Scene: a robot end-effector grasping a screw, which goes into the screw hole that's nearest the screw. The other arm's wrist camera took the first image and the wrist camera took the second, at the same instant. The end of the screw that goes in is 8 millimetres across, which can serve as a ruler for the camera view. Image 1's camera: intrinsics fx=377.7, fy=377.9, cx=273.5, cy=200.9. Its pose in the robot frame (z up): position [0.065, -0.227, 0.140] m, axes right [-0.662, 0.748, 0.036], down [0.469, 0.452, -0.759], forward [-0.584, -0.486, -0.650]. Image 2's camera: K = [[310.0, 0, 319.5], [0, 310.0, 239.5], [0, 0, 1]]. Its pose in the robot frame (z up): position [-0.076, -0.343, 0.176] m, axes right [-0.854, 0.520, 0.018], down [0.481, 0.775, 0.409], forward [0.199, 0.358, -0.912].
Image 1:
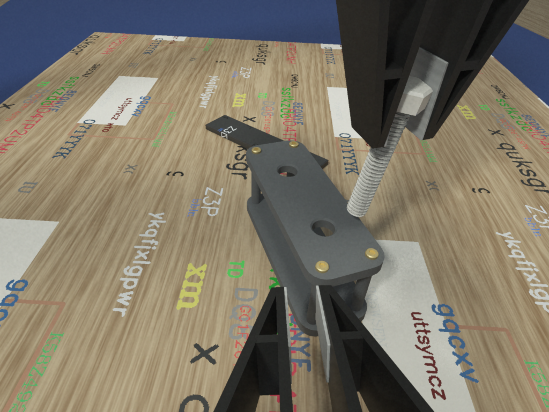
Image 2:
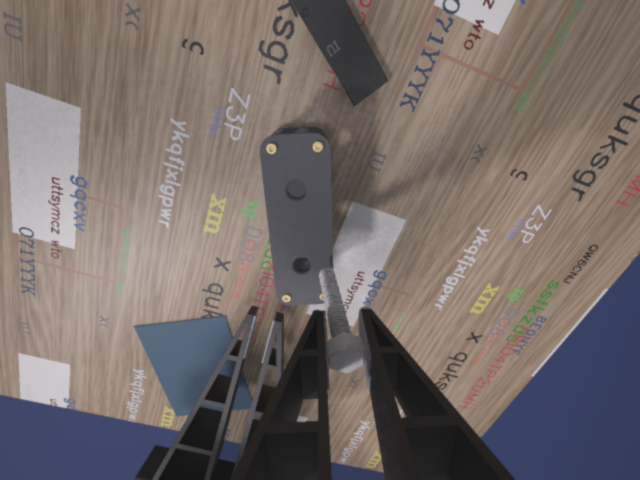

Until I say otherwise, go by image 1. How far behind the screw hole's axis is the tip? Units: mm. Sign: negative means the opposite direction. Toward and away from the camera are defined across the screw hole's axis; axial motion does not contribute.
5.8

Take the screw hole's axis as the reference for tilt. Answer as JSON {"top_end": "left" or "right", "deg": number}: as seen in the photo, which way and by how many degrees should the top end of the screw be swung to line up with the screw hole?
{"top_end": "left", "deg": 7.2}

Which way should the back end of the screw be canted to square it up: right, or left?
It should be canted left.

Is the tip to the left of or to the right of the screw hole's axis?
Right

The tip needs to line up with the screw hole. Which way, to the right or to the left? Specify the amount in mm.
Left, 10.9 mm
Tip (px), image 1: (356, 210)
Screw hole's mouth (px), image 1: (323, 226)
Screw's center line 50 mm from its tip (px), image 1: (406, 92)
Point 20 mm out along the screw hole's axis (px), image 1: (330, 186)
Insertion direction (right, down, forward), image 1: [-0.04, 0.76, 0.65]
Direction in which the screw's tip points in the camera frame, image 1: [-0.15, 0.72, 0.67]
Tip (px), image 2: (326, 273)
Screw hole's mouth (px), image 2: (302, 265)
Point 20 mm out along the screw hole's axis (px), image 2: (300, 287)
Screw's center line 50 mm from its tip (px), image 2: (346, 354)
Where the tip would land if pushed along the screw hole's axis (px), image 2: (326, 267)
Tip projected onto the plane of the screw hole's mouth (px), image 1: (353, 222)

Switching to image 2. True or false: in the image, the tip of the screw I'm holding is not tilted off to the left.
False

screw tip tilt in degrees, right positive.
-5.8
